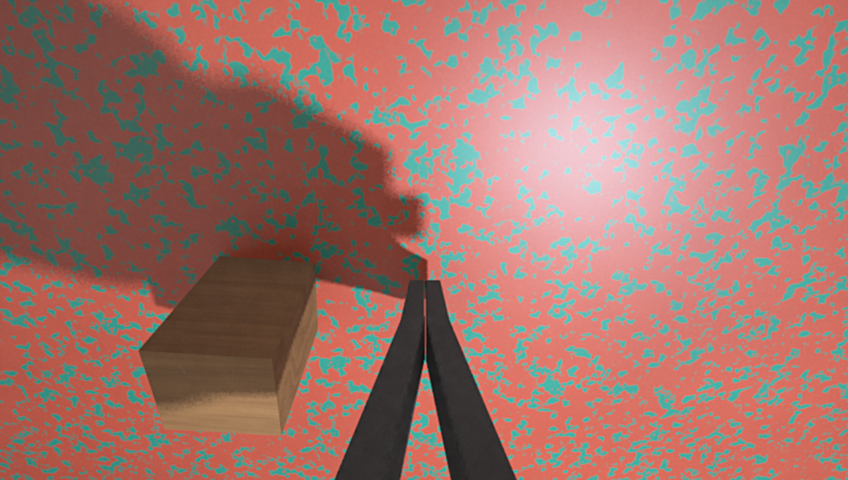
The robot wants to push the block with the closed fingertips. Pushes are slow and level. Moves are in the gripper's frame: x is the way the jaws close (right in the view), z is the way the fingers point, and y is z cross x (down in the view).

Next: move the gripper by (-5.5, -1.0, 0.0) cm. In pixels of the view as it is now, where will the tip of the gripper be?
(259, 276)

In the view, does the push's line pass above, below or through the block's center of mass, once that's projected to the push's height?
Above it

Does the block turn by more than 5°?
Yes

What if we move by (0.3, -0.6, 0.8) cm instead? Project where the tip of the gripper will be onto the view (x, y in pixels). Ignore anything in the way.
(432, 272)

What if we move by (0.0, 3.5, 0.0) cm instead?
(425, 374)

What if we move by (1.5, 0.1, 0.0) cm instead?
(469, 303)
